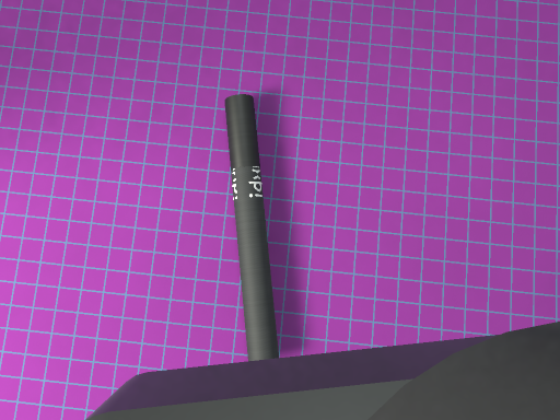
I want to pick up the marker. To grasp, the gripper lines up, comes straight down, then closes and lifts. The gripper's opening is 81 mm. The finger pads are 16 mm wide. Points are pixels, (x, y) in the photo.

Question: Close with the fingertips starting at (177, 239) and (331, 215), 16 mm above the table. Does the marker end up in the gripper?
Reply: No.
